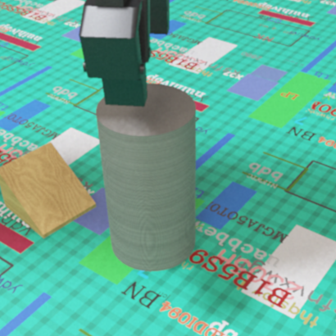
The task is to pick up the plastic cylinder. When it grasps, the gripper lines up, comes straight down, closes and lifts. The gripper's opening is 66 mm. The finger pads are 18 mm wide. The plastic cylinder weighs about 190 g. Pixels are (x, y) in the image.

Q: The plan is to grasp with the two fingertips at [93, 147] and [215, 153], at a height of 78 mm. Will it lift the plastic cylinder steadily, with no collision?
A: Yes
